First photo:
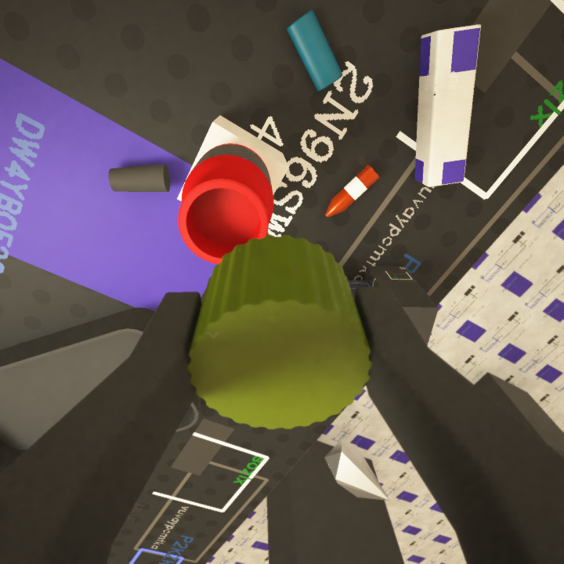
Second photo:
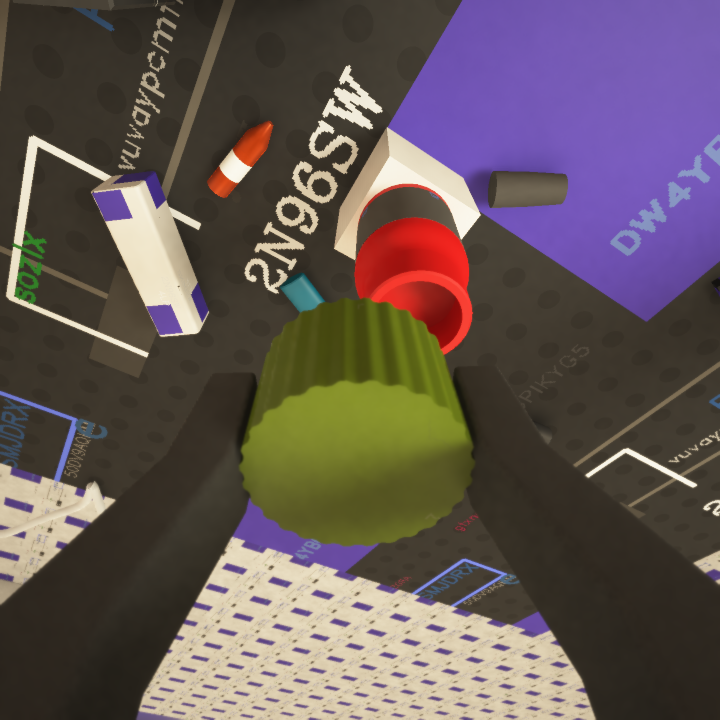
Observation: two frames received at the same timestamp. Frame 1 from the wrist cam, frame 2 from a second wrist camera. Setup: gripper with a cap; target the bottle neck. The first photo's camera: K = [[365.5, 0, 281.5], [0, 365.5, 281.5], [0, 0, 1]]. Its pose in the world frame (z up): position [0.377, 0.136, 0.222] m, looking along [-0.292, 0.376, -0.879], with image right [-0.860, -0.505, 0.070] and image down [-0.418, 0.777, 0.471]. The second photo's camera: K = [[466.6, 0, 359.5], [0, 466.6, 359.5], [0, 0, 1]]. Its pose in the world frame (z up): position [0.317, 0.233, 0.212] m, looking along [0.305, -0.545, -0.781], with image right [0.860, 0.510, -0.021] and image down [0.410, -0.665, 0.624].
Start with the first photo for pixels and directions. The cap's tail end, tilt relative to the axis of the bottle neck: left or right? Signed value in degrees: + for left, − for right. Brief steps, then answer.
Leading end at [278, 298]
20 mm back along its center line: [279, 351]
If it were straight, that would be at [283, 345]
The difference has a component of 3.4 px left
At about 4.52 px/mm, that's 3.4 / 4.52 = 0.8 mm
Its tail end leans asin(0.8 / 20) = 2° that way, so its leading end points right
Answer: 2
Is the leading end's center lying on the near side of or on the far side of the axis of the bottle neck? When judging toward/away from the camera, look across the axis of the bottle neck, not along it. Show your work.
The first photo: leading end at [278, 298], bottle neck at [223, 225]
The second photo: leading end at [355, 379], bottle neck at [417, 320]
Let g be the gap along the axis, d the offset away from the first photo's camera, and s the offset to the right in the first photo
s ≈ 16.8 mm
In the first photo it looks 15.7 mm out along the axis: 0.34 g + 0.92 d - 0.18 s = 15.7
In the second photo it looks 10.3 mm out along the axis: 0.56 g - 0.8 d - 0.22 s = 10.3
Solving: g = 35.4 mm, d = 7.3 mm
Answer: far side
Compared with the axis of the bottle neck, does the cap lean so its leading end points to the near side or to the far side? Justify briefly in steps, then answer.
If it were straight, the cap would be seen about 31° from end-on
It's seen about 36° from end-on
Its tail end leans 36 - 31 = 5° to the far side, so its leading end points to the near side
Answer: near side
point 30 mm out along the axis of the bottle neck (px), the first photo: [215, 262]
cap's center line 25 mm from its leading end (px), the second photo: [357, 468]
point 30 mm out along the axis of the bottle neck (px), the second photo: [427, 393]
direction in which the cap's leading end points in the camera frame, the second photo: [-0.02, -0.55, 0.83]
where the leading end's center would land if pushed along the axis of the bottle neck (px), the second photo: [359, 292]
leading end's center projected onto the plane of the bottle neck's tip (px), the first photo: [272, 247]
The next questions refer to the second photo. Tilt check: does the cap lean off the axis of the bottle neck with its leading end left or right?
left
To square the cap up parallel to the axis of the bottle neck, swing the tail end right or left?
left
